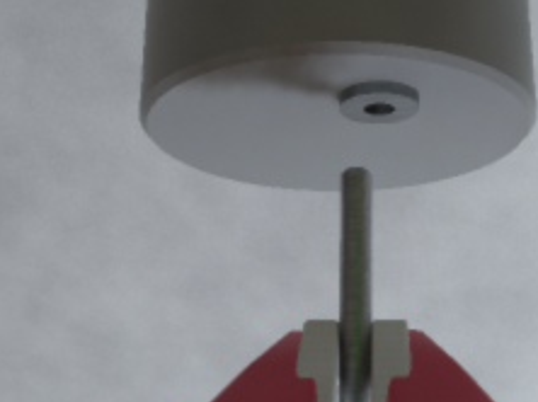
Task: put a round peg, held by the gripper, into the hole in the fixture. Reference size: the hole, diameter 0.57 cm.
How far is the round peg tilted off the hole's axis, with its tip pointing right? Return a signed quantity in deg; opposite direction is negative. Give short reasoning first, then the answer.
Tip at (355, 169)
30 mm back along its center line: (355, 345)
If it were straight, that would be at (358, 345)
The difference has a component of 2.5 px left
At about 6.16 px/mm, that's 2.5 / 6.16 = 0.4 mm
Its tail end leans asin(0.4 / 30) = 1° that way, so its tip points right
So: +1
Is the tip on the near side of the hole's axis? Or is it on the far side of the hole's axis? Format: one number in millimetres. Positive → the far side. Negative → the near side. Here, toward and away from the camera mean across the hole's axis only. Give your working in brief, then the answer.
Tip at (355, 169), hole at (379, 109)
Gap along the axis ≈ 11.5 mm
Pushed straight in, it lands at (355, 108)
Its miss has a component of 1.7 px to the near side
Scale that way ≈ 2.15 px/mm
Offset = 1.7 / 2.15 = 0.8 mm
So: -0.8
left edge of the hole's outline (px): (363, 109)
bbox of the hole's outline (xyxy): [363, 103, 395, 115]
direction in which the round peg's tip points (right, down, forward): [-0.01, -0.95, 0.30]
